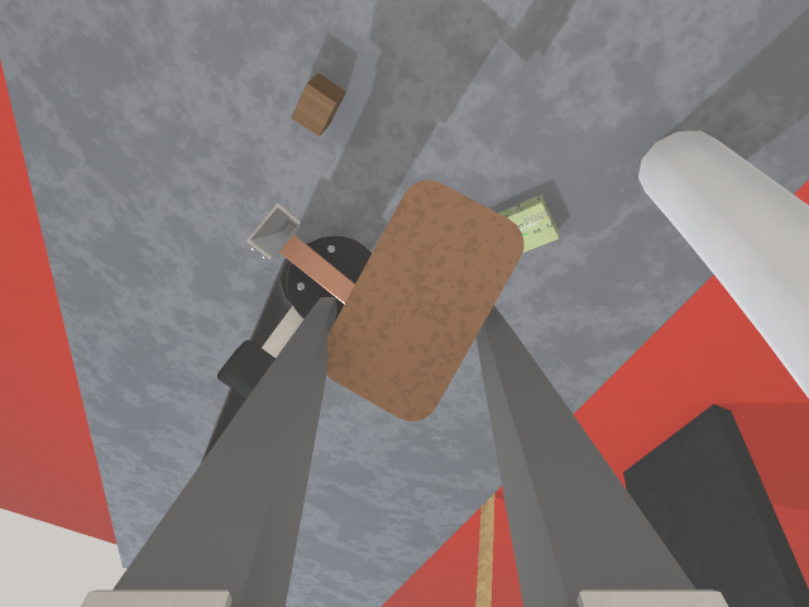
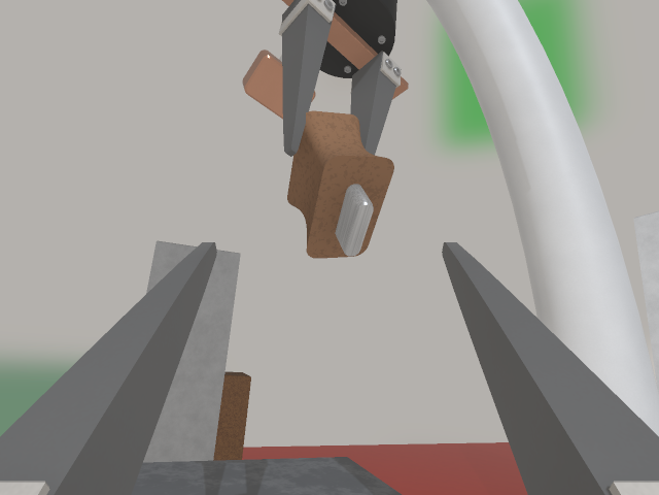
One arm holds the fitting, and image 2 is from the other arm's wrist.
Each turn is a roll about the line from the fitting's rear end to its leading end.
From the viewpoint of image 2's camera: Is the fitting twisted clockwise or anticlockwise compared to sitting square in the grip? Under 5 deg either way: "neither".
anticlockwise
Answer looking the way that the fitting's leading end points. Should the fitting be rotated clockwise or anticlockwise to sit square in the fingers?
anticlockwise
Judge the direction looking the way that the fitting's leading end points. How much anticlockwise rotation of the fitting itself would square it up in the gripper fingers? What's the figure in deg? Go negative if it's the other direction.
29
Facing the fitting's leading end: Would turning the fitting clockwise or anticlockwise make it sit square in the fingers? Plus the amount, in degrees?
clockwise, 29 deg
